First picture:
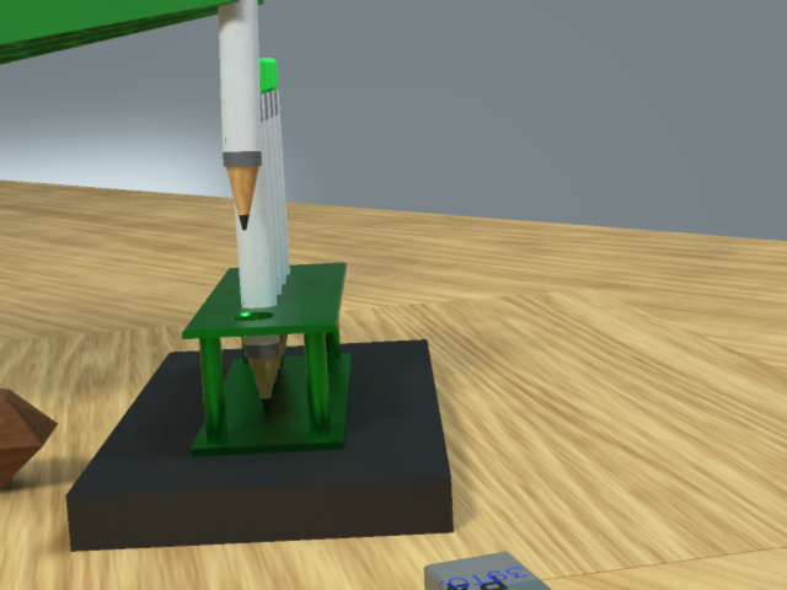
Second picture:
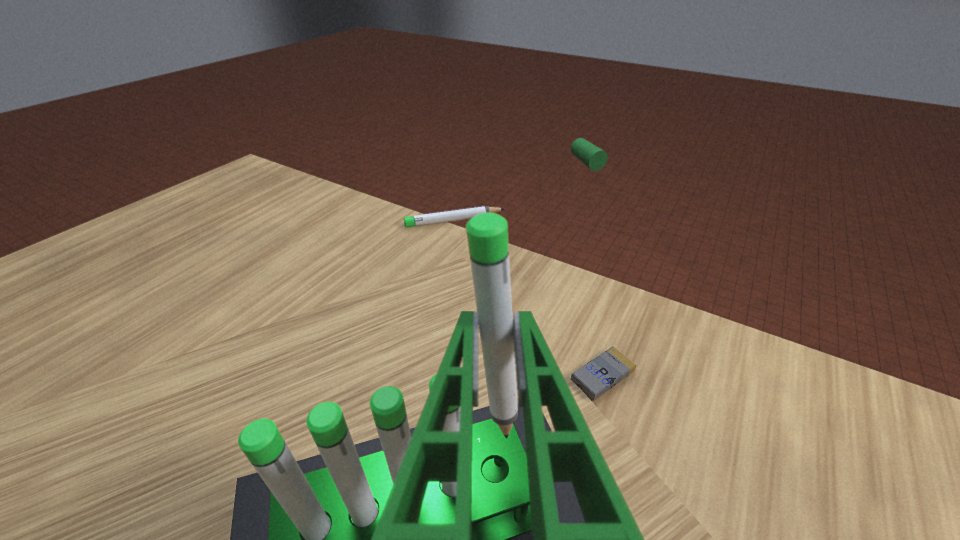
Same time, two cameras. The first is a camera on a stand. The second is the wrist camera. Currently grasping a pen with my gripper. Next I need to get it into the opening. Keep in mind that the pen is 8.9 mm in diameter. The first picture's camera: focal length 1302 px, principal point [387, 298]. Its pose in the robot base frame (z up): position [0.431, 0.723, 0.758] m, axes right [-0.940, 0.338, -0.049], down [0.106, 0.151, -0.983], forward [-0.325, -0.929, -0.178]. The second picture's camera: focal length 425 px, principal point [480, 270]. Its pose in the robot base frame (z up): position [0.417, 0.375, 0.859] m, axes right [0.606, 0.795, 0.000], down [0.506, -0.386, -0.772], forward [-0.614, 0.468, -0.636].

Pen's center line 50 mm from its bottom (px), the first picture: [238, 11]
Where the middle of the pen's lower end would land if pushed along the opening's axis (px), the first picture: [250, 319]
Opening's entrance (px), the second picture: [494, 468]
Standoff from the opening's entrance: 21.0 mm
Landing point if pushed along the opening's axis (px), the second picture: [504, 466]
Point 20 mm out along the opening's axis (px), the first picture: [247, 232]
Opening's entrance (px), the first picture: [253, 316]
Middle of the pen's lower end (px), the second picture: [506, 437]

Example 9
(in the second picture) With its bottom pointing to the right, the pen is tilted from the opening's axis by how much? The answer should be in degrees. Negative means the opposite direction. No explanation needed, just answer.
5

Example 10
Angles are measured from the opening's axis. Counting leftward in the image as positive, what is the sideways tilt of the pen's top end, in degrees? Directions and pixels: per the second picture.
5°
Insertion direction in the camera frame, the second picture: [0.00, 0.77, 0.64]
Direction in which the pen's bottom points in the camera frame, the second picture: [0.09, 0.77, 0.63]
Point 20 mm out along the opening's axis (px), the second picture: [496, 441]

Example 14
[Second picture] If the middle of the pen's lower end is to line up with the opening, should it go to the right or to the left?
Left

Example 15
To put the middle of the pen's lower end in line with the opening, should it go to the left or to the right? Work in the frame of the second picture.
Left
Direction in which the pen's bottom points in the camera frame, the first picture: [0.02, 1.00, 0.10]
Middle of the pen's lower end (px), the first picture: [244, 230]

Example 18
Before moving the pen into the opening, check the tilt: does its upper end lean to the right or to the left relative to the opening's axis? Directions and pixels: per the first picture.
Right

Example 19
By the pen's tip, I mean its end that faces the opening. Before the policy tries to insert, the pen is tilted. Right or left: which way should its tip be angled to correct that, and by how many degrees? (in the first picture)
Right, 2 degrees
